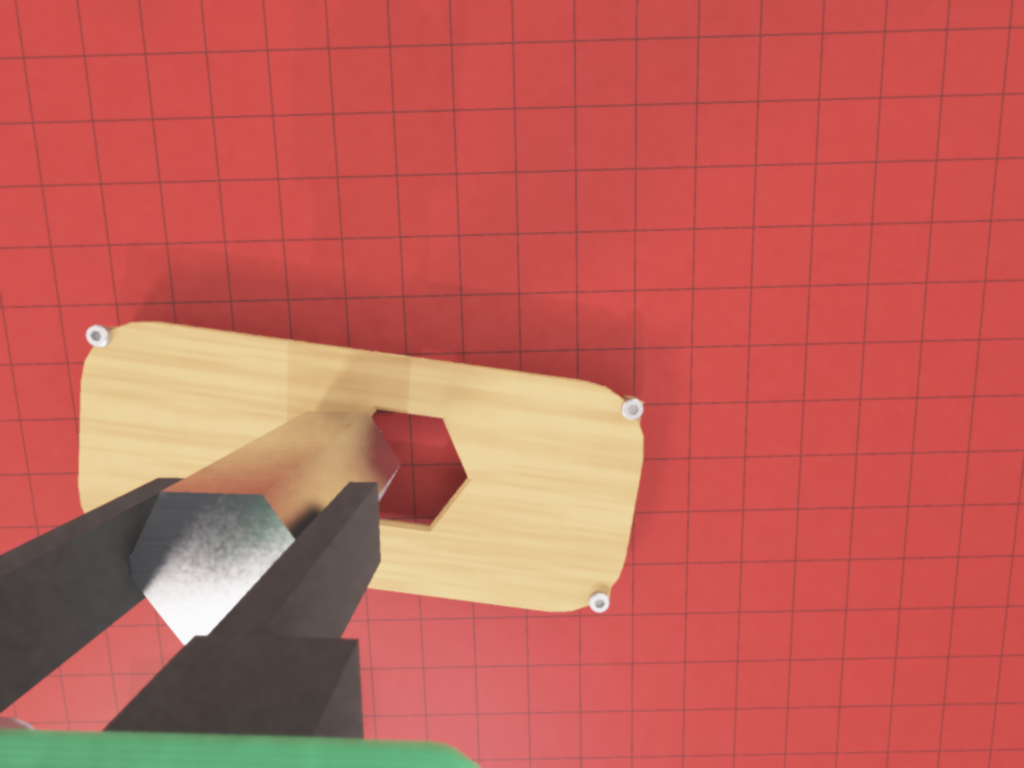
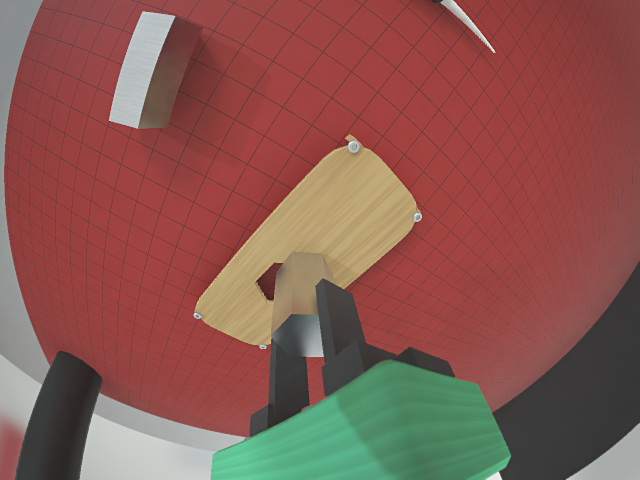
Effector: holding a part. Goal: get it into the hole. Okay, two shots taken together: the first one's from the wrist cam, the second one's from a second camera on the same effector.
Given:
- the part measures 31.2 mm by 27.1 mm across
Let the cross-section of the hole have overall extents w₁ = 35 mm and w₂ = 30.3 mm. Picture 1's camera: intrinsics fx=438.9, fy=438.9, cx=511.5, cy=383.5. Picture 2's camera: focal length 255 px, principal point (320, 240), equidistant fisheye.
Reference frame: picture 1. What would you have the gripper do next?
Swing the part's rear end 5° up in the image, pivoting on its leading end. Roll it 7° clockwise, as seen from its rear end. Move the part 15.1 mm right and 2.9 mm down in the image. Then slide it straight in.
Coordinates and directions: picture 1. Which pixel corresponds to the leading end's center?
(341, 462)
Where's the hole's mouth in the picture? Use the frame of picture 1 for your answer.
(402, 469)
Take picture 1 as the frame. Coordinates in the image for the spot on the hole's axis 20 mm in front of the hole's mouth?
(379, 498)
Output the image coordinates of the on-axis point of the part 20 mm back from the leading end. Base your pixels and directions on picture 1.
(302, 497)
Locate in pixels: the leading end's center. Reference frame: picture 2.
(304, 273)
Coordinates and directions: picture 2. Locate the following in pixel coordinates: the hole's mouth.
(285, 286)
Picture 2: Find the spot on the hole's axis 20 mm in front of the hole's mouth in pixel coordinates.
(287, 311)
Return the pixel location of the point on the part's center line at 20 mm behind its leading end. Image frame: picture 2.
(306, 297)
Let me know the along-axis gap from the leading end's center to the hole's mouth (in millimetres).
2.7 mm
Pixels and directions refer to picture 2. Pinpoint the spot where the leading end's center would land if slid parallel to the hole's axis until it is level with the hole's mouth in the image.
(304, 270)
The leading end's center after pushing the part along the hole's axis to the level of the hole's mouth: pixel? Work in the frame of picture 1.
(345, 459)
